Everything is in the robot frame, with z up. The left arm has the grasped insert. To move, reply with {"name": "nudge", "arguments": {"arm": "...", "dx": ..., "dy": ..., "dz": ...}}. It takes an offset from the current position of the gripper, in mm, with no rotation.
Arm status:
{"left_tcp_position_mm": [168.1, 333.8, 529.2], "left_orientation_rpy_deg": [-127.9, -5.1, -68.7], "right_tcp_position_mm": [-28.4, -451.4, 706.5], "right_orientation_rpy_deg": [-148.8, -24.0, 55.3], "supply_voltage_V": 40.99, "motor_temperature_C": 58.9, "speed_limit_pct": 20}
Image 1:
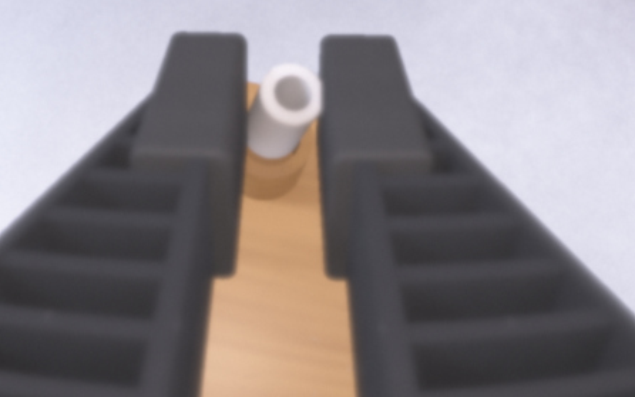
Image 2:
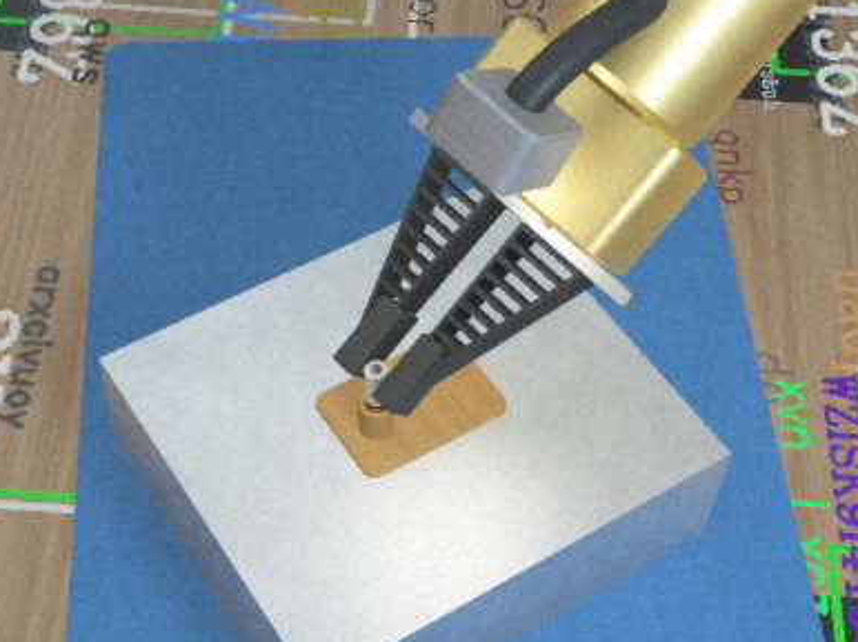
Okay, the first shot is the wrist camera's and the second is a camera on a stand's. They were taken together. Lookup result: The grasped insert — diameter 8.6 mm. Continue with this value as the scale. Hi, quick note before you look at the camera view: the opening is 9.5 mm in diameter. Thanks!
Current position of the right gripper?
[-28.4, -451.4, 706.5]

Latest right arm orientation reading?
[-148.8, -24.0, 55.3]

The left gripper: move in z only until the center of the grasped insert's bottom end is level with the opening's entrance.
{"name": "nudge", "arguments": {"arm": "left", "dx": 0.0, "dy": 0.0, "dz": -3.3}}
